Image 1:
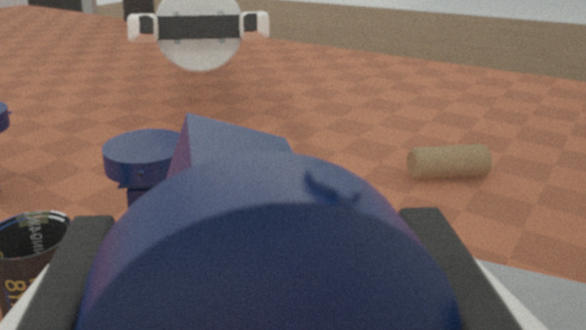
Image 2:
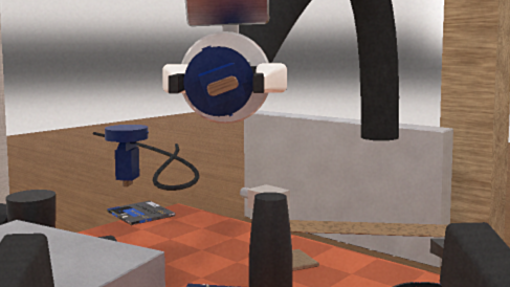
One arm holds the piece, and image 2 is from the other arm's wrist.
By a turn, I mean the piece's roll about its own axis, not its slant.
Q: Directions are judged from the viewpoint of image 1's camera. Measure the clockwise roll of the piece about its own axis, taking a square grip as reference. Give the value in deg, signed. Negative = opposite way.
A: 19

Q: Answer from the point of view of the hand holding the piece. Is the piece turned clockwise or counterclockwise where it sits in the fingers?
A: Clockwise

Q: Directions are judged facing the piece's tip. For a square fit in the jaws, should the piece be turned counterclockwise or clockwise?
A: Clockwise

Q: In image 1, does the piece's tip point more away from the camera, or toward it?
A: Away

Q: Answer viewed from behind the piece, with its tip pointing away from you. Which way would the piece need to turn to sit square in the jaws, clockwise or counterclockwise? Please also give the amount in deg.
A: 19° counterclockwise
